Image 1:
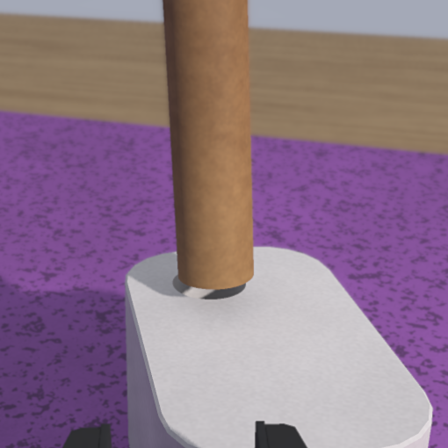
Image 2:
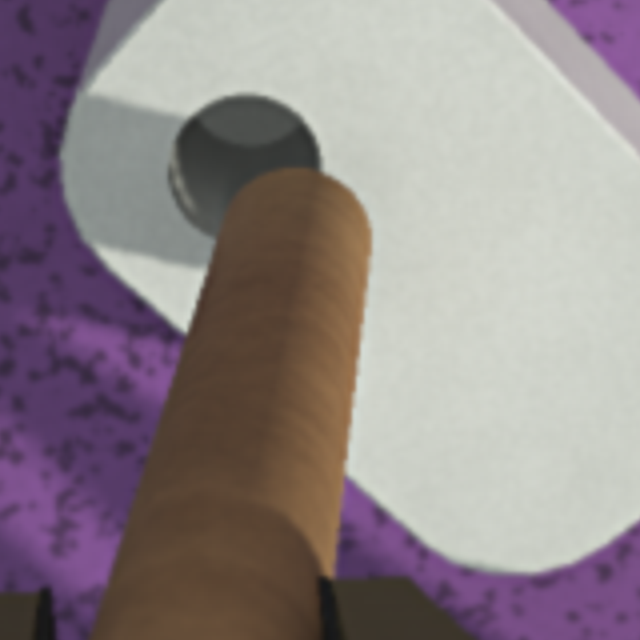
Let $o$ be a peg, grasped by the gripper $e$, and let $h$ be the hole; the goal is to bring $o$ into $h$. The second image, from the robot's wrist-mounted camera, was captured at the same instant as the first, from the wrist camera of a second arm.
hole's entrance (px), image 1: [209, 282]
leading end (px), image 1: [215, 274]
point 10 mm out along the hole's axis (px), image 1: [210, 229]
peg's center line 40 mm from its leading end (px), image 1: [206, 25]
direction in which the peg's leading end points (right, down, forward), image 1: [0.06, 0.93, 0.37]
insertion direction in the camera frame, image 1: [0.00, 0.91, 0.42]
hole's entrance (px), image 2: [244, 171]
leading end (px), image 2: [295, 242]
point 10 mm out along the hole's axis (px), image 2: [241, 215]
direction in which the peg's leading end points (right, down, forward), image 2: [0.17, -0.57, 0.80]
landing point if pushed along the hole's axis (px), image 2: [295, 222]
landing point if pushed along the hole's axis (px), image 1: [215, 298]

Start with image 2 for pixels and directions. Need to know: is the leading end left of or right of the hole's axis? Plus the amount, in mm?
right, 4.4 mm

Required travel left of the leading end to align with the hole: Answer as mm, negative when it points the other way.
4.4

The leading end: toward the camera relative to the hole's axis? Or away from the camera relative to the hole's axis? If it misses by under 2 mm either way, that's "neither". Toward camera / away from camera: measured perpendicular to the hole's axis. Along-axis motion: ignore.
away

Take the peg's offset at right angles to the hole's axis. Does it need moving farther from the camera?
No.

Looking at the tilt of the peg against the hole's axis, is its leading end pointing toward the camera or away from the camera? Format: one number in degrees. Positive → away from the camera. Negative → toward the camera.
0.4

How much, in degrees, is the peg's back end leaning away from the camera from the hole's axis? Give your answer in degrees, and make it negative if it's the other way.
-0.4

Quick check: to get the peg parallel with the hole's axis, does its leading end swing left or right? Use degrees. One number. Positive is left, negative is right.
4.5
